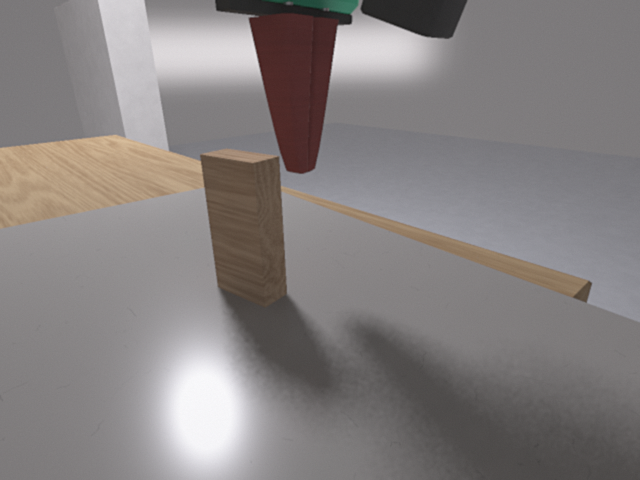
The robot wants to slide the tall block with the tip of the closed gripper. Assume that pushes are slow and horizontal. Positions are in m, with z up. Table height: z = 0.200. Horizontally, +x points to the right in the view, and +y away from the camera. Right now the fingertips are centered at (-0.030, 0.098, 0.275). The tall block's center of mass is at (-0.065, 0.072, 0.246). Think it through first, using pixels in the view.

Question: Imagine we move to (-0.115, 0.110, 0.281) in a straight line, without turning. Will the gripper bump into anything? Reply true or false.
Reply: Path of the gripper's tip: (300, 171) to (178, 161)
Height above the table: 0.075 m to 0.081 m
After 0.039 m, a finger hits the tall block at (226, 148).
Answer: true
